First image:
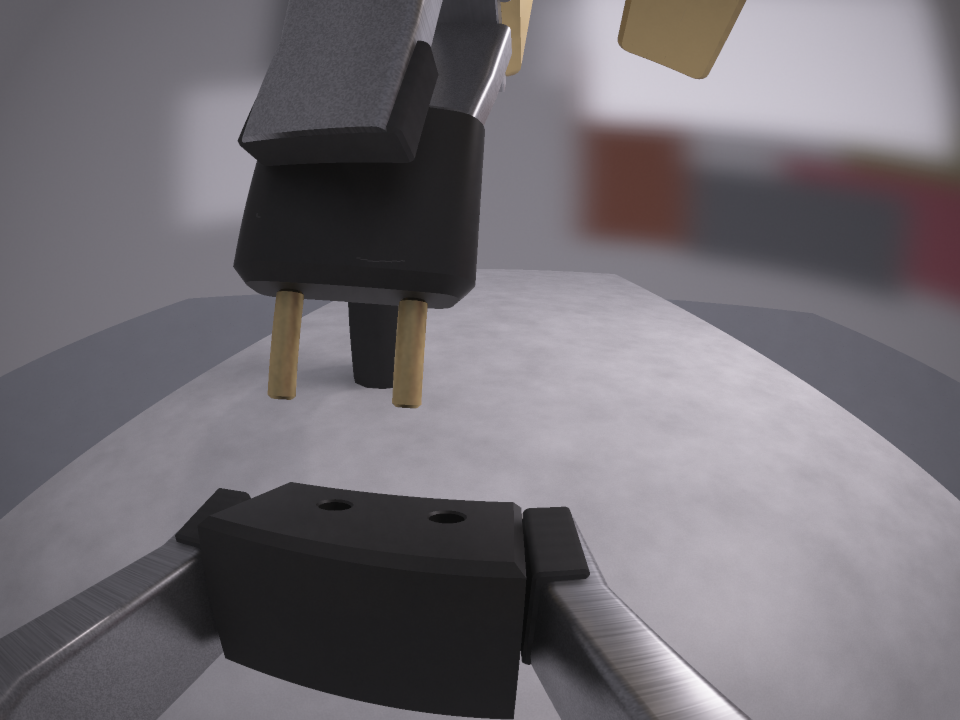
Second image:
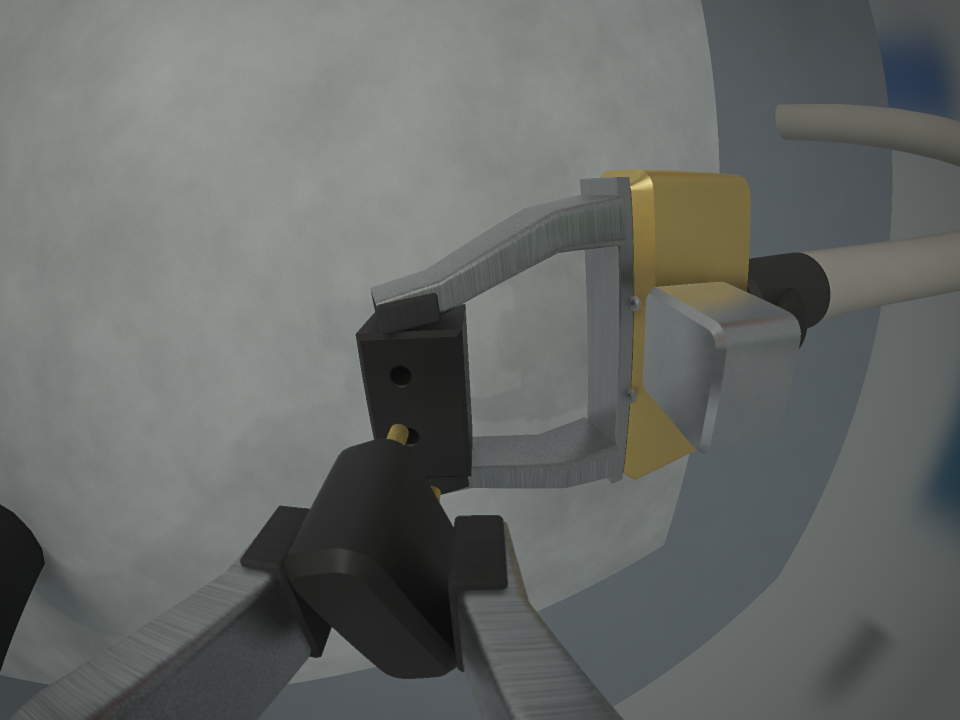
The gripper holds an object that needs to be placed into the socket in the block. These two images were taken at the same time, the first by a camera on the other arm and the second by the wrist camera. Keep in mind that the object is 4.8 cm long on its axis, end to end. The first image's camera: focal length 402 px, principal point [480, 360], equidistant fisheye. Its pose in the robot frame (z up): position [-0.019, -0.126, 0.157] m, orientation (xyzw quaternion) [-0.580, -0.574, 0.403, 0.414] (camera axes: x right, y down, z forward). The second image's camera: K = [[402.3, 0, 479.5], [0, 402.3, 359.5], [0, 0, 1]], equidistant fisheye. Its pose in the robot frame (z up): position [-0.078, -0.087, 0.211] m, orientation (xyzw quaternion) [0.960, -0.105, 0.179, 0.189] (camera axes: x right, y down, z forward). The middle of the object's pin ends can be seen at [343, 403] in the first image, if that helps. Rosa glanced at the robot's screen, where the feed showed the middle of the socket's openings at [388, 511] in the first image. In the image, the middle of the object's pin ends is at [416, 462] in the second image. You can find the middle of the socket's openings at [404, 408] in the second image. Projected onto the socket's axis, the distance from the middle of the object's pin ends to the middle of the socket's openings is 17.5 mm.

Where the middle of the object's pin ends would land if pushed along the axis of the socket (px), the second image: [425, 425]
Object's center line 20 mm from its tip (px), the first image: [354, 270]
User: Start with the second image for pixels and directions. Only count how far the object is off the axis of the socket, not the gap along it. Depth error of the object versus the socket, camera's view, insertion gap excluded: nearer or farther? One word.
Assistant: farther
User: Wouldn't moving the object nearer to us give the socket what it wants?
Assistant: Yes
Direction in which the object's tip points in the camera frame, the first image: [-0.06, 1.00, -0.06]
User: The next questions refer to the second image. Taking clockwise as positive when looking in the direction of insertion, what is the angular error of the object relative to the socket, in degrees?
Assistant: -18°
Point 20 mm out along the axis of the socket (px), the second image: [390, 450]
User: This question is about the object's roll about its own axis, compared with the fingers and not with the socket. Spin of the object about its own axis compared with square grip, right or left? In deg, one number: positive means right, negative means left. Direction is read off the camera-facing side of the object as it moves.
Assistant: -19
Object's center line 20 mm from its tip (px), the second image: [402, 518]
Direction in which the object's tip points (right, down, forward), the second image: [0.01, -0.36, 0.93]
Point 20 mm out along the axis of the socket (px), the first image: [388, 387]
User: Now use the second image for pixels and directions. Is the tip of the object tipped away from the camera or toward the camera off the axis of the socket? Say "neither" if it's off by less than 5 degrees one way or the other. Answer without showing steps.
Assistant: neither
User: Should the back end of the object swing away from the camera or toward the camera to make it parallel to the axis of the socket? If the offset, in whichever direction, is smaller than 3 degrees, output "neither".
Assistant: neither
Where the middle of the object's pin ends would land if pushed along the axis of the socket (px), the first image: [344, 516]
